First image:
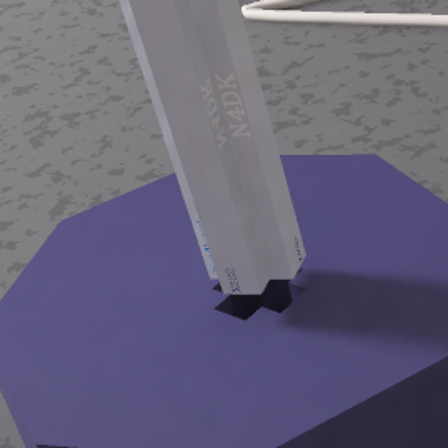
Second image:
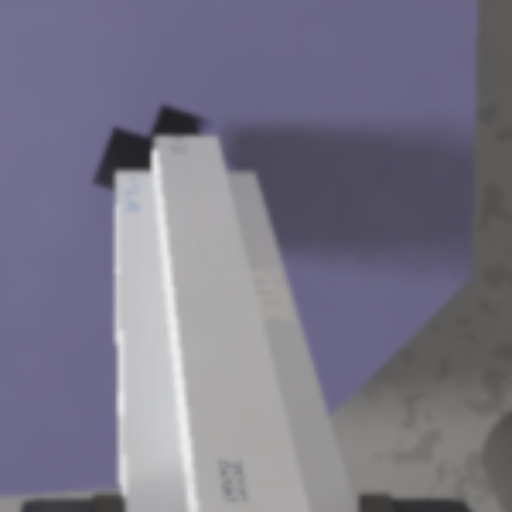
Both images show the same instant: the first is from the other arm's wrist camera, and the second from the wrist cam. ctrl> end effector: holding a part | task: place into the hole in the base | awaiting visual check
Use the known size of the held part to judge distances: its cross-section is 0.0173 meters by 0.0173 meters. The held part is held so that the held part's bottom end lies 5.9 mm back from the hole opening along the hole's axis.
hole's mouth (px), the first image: (258, 288)
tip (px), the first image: (258, 268)
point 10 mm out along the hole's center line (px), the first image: (248, 247)
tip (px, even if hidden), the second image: (184, 200)
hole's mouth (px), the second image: (167, 175)
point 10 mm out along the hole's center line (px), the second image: (175, 204)
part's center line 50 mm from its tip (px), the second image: (214, 393)
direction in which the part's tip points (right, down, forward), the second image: [0.00, -0.22, 0.98]
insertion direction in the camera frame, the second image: [-0.06, -0.24, 0.97]
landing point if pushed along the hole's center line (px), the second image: (179, 183)
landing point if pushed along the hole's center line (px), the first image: (264, 292)

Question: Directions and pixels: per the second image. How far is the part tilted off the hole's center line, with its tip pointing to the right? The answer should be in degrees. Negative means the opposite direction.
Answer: 3

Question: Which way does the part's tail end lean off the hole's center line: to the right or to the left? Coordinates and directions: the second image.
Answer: left

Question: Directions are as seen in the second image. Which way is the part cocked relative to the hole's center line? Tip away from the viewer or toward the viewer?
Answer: away

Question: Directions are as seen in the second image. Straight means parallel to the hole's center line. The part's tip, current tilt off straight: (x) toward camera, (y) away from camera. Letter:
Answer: y

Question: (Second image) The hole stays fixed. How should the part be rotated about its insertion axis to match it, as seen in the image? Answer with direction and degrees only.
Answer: clockwise 20 degrees

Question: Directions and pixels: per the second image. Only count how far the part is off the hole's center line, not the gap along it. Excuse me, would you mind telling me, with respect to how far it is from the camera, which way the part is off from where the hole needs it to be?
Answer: Too far from the camera
